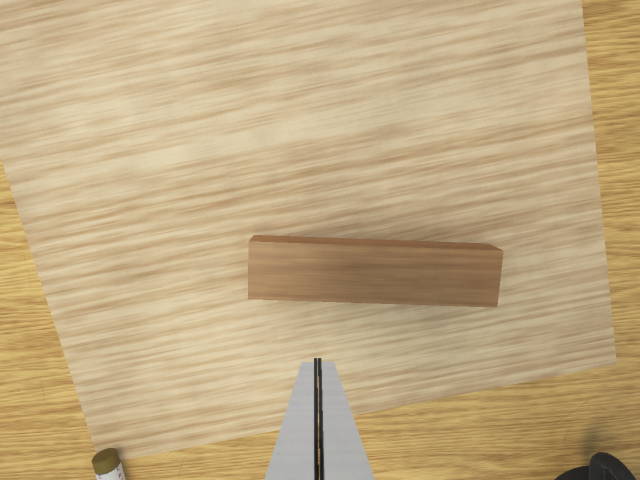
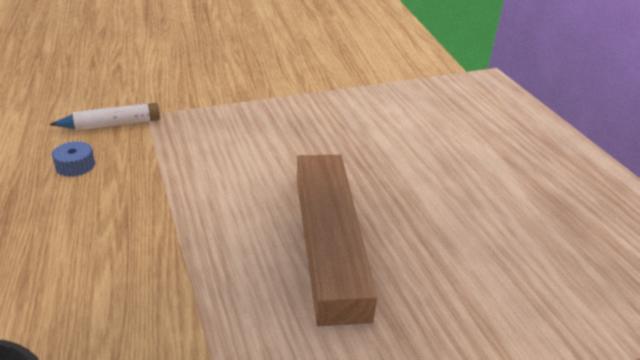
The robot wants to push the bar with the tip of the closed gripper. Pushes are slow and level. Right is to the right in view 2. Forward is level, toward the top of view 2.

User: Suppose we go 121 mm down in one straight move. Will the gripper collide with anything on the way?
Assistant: No
